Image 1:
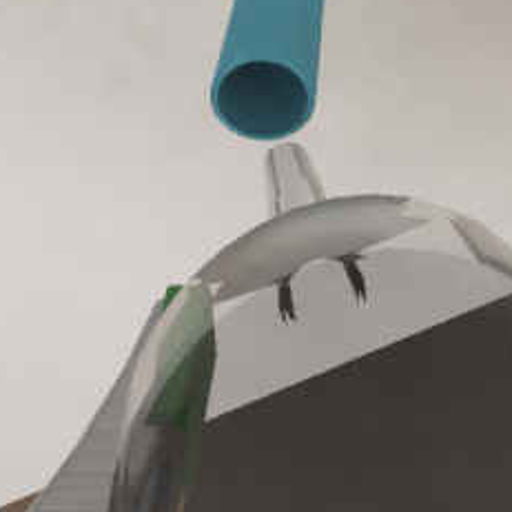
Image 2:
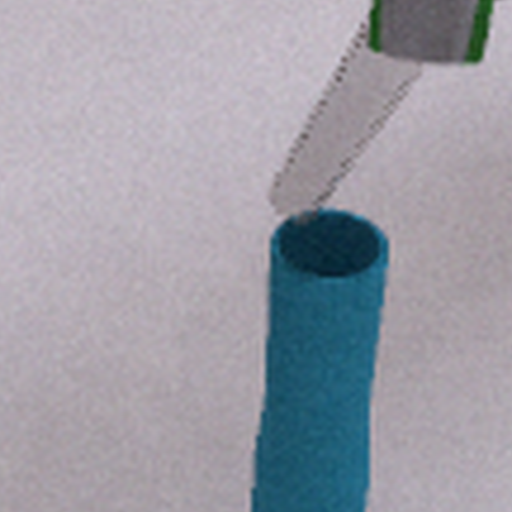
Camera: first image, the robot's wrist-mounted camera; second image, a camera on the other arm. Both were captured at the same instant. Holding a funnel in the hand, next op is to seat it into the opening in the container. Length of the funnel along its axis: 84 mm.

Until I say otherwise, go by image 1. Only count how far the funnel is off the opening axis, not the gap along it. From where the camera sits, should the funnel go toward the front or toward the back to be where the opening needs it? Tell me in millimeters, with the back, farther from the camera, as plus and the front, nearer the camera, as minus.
-4 mm
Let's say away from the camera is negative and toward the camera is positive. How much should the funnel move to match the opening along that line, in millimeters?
+4 mm
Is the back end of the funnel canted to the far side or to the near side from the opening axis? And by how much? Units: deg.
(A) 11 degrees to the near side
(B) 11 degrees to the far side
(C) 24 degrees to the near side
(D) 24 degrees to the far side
C
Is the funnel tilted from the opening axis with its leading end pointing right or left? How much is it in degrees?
7 degrees left
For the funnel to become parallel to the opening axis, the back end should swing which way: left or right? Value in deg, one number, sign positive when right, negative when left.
-7
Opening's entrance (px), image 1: [262, 99]
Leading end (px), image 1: [286, 166]
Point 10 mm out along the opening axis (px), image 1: [256, 134]
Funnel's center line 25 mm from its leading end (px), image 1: [301, 221]
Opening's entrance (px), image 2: [329, 244]
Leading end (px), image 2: [293, 199]
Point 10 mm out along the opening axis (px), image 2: [333, 196]
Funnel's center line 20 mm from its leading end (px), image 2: [344, 121]
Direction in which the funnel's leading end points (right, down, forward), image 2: [-0.22, 0.49, 0.84]
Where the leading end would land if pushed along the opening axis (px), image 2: [290, 257]
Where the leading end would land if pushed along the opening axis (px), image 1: [292, 122]
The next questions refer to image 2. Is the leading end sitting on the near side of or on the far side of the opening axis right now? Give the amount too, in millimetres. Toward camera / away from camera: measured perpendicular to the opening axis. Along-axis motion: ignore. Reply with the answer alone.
4 mm to the near side
